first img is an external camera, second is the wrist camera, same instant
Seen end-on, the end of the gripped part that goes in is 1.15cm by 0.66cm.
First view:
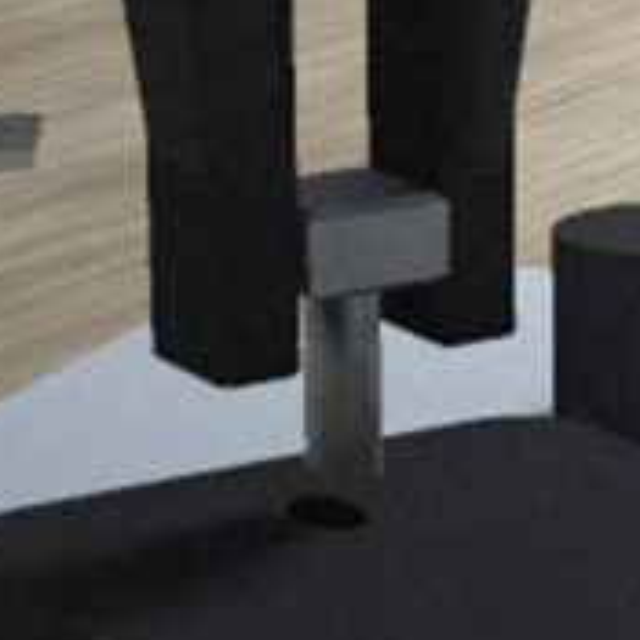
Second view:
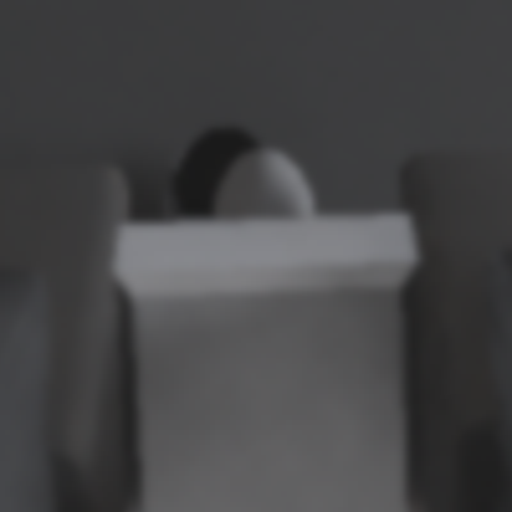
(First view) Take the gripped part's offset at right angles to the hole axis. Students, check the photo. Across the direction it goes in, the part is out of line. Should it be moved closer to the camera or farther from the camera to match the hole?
Closer

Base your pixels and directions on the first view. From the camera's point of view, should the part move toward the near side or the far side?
Toward the near side.

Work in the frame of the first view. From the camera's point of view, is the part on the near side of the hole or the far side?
The far side.

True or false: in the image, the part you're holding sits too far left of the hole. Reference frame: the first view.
False

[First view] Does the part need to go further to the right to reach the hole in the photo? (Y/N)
N
